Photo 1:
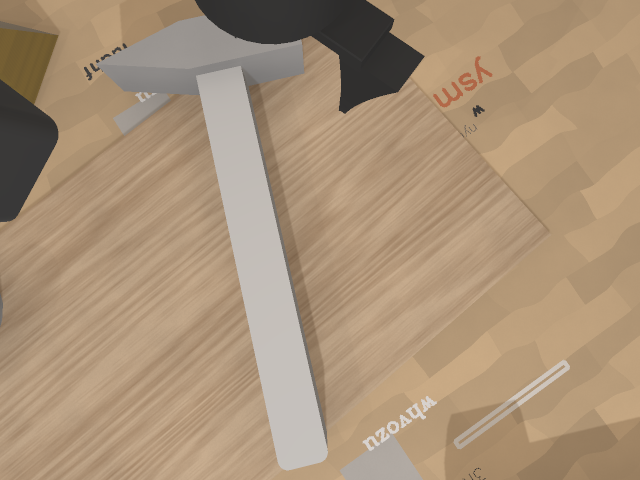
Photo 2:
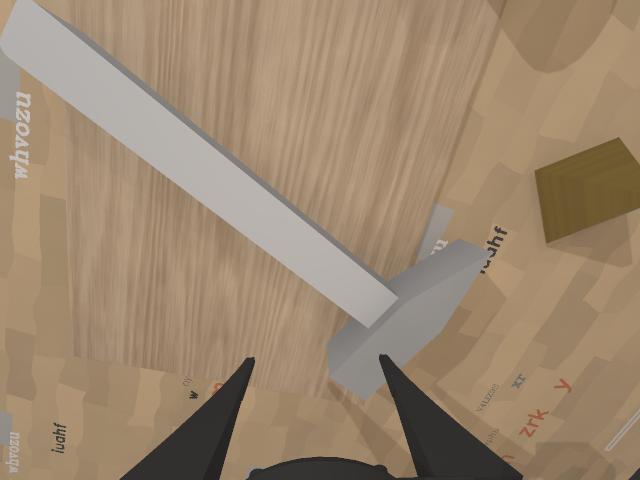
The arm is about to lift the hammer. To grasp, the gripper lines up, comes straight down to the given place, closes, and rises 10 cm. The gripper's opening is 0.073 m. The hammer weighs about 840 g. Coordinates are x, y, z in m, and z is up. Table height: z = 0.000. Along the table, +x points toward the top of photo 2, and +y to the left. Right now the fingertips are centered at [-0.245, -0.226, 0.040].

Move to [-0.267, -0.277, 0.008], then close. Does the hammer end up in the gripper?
No.

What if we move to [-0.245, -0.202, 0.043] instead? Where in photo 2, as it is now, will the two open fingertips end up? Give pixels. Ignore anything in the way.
[210, 364] and [338, 361]

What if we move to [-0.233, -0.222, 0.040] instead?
[245, 342] and [372, 339]

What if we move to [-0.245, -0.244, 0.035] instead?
[286, 353] and [406, 350]

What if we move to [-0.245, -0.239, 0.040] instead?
[276, 359] and [400, 356]

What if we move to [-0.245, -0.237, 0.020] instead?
[278, 336] and [387, 334]
